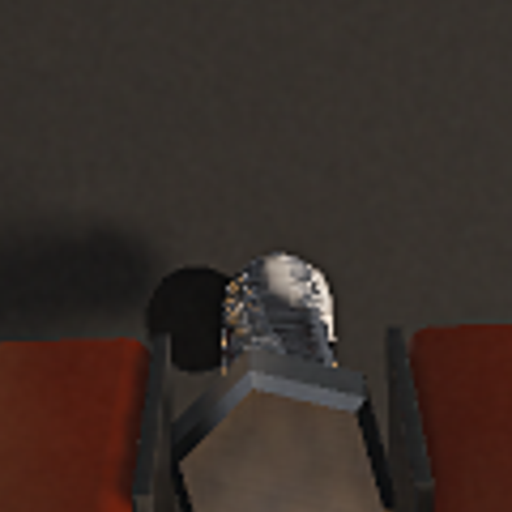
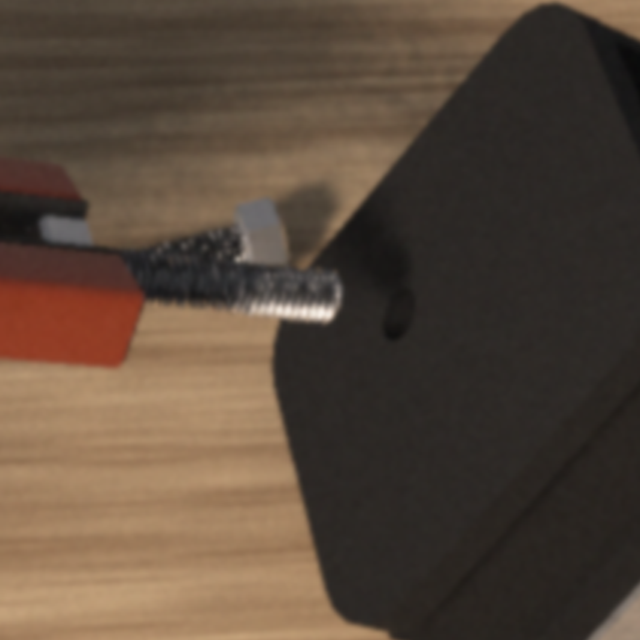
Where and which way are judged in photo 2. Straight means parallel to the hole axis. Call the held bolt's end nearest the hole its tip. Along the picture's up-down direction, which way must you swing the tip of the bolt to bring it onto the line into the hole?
Downward
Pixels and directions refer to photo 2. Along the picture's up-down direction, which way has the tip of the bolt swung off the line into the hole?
Upward
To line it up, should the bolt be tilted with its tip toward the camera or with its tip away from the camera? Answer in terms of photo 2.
Tilt it 3° with its tip away from the camera.
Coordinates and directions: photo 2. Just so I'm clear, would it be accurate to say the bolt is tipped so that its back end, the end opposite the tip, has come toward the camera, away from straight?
No
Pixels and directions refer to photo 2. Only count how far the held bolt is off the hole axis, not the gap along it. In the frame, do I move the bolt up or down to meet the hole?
up
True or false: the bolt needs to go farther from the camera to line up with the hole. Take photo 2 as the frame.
True
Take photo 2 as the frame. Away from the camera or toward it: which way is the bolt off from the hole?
toward
